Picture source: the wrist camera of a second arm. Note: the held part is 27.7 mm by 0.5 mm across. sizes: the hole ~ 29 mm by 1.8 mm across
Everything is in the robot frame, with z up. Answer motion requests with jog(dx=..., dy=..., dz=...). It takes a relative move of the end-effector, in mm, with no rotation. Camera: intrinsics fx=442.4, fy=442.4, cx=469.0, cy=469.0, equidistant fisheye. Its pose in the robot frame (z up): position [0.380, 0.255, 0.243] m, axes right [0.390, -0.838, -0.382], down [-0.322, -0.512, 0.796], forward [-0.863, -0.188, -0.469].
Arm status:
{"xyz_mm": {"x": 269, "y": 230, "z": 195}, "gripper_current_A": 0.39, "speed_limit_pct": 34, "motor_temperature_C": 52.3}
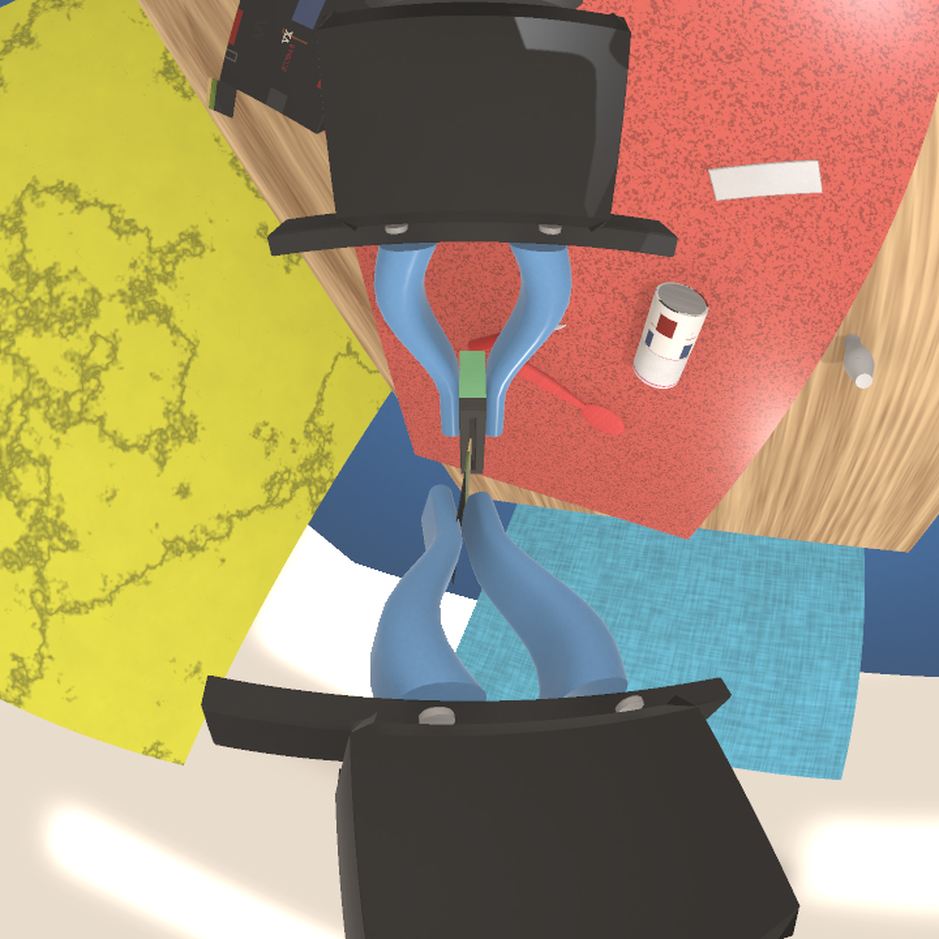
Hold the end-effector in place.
jog(dx=0, dy=0, dz=0)
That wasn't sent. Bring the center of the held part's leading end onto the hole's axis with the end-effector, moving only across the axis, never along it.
jog(dx=-3, dy=-2, dz=0)
